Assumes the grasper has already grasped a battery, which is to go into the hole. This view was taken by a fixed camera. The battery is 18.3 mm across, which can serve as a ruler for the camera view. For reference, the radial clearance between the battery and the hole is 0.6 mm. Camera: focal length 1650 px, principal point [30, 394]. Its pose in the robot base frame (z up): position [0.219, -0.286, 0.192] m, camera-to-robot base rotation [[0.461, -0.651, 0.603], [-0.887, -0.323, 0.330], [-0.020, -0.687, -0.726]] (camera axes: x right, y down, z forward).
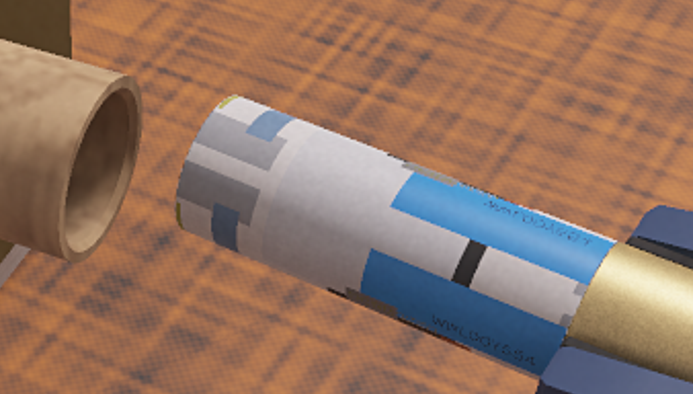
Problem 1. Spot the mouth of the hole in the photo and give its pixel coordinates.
[102, 170]
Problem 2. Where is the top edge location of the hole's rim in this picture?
[125, 95]
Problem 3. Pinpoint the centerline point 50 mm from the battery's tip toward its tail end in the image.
[583, 314]
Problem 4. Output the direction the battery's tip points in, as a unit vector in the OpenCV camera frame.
[-0.83, -0.41, 0.38]
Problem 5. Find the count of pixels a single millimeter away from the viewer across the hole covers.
2.6
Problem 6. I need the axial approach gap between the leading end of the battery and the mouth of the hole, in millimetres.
10.6 mm
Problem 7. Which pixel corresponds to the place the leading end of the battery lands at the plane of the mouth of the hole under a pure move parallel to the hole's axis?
[134, 140]
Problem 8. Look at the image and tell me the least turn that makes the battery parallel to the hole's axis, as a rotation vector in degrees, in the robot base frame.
[-1, 0, 7]
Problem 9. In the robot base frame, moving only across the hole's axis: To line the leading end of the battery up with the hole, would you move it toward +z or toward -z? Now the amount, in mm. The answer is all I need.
+z, 2.0 mm
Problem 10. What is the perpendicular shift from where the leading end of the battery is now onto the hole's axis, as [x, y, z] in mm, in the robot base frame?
[-9.6, 0.0, 2.0]
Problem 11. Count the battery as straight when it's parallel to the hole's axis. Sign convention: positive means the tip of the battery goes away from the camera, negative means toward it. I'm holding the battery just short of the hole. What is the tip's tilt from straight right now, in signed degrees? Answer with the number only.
4
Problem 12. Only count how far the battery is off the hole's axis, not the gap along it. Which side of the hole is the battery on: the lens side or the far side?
the far side
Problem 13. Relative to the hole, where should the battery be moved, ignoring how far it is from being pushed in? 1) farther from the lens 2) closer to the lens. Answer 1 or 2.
2
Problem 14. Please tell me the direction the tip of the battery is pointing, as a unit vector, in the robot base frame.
[0.11, 0.99, 0.02]
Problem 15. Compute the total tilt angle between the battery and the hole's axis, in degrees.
7°
